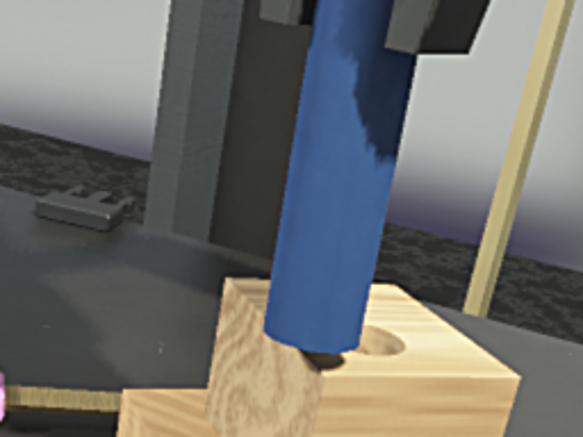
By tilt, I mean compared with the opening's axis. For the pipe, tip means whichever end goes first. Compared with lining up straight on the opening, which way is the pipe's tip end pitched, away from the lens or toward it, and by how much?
Toward the lens, 3.0°

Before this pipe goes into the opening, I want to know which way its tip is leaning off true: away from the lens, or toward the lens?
Toward the lens

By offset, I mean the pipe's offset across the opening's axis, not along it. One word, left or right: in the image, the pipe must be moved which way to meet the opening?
right

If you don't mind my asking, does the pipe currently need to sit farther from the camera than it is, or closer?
farther

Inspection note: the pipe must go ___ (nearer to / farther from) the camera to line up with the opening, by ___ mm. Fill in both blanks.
Farther from, 20 mm

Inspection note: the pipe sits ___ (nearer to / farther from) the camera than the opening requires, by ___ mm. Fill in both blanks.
Nearer to, 20 mm
